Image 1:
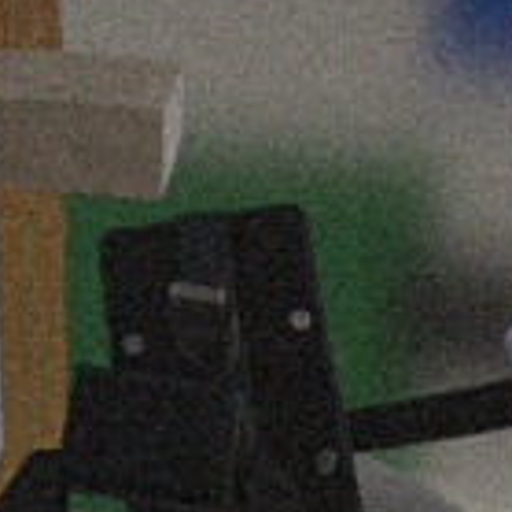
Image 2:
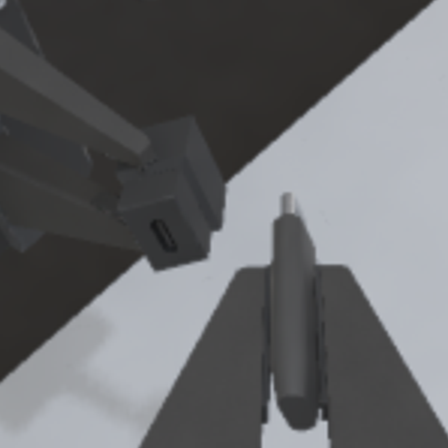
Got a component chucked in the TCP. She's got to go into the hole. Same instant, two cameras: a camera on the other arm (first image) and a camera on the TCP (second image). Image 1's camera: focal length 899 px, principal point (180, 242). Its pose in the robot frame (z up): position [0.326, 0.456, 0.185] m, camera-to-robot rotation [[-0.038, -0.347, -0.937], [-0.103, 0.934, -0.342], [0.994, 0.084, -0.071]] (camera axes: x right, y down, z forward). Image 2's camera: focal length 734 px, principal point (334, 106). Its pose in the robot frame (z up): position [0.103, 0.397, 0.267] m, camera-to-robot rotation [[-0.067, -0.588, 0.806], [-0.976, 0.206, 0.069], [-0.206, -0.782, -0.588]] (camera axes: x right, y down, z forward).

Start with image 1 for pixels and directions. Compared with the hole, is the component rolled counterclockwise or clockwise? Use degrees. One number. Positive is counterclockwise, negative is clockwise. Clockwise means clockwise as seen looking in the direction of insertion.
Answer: 2
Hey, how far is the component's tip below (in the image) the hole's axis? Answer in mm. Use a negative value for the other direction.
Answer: -24.4
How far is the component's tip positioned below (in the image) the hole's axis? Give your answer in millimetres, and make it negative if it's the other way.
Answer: -24.4
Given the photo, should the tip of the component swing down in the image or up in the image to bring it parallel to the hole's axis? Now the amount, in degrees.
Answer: 0 deg
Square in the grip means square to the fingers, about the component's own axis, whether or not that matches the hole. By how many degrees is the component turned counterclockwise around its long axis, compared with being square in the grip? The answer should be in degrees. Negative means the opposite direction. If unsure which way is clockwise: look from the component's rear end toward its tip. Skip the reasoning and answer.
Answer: 19
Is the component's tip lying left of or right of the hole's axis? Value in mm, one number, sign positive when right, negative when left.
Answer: 4.2
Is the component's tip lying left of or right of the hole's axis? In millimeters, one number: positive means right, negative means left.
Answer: 4.2
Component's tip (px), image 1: (196, 292)
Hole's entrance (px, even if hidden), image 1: (166, 459)
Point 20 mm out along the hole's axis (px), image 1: (179, 475)
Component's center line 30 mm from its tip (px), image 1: (208, 342)
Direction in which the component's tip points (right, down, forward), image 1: [-0.09, -0.35, -0.93]
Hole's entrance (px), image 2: (163, 236)
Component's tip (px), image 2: (293, 208)
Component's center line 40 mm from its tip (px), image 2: (297, 410)
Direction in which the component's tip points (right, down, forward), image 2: [-0.06, -0.55, 0.83]
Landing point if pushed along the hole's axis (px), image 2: (293, 203)
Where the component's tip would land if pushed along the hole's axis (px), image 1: (195, 289)
